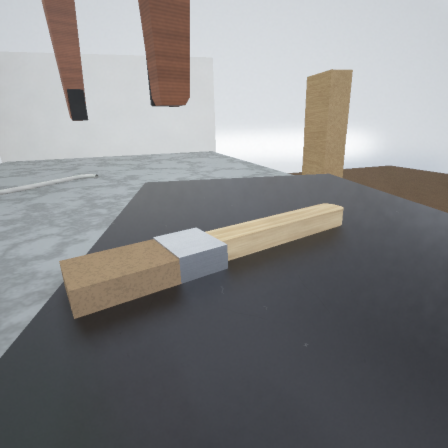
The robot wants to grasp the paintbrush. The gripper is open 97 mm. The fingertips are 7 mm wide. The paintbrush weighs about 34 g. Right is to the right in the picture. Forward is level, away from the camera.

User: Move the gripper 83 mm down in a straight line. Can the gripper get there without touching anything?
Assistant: No
